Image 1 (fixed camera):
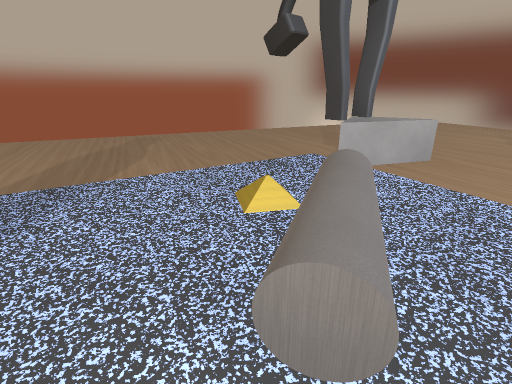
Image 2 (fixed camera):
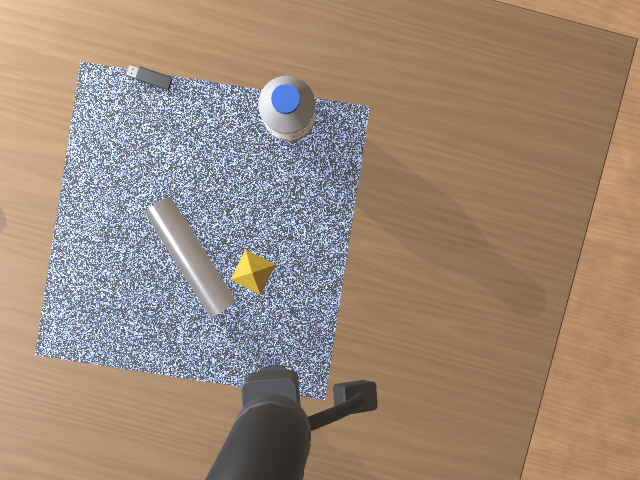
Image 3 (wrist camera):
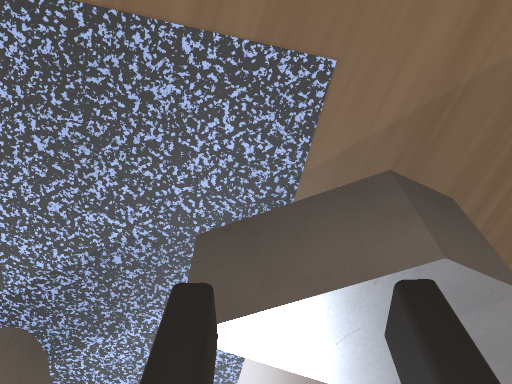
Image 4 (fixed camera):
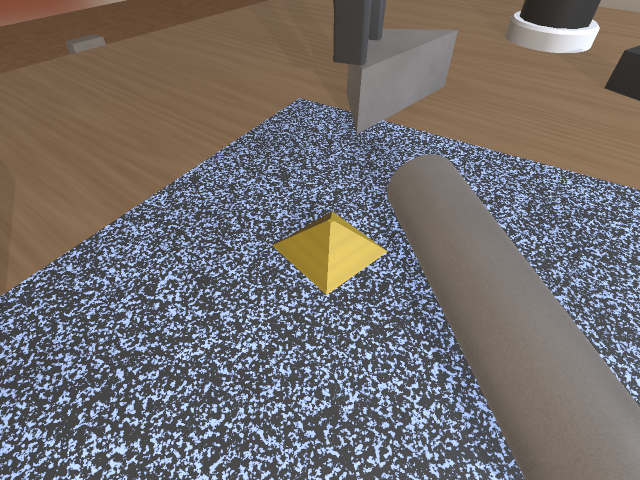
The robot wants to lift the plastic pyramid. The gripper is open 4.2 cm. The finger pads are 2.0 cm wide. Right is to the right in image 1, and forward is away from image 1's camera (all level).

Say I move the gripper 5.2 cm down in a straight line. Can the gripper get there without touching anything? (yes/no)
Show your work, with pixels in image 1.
Path of the gripper's tip: (349, 118) to (344, 166)
Height above the table: 4.7 cm to -0.5 cm
After 0.3 cm, a finger hits the trapezoidal solid steel block at (351, 118).
Answer: no
